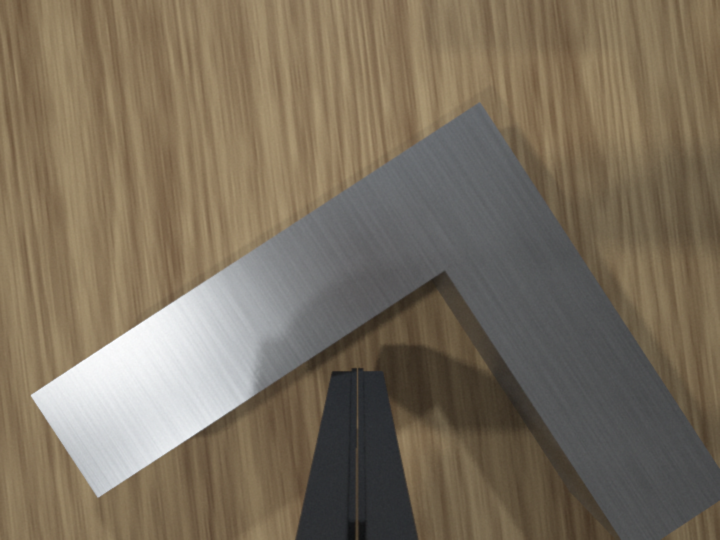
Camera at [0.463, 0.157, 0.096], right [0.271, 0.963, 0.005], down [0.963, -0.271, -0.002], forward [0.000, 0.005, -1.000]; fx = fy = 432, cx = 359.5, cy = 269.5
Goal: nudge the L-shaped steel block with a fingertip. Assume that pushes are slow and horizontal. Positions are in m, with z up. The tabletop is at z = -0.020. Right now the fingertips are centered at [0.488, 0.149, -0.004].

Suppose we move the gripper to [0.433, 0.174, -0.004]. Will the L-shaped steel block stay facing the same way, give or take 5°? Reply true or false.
false
